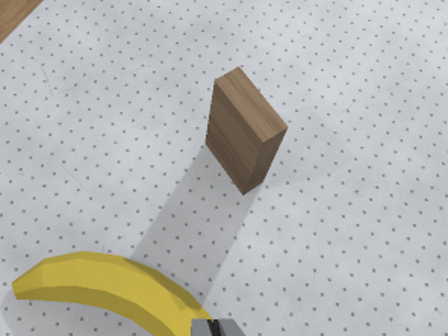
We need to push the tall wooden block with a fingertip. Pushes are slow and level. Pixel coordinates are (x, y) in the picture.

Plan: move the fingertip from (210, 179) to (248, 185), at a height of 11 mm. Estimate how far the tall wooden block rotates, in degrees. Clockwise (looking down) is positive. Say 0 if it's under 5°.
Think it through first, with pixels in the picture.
In the picture, it goes mostly right.
The center of mass is at (241, 136). Projected to the push's height, it's at (235, 156).
The push's line passes below the center of mass.
Pushing right, below the center of mass, turns it counterclockwise.
Answer: -24
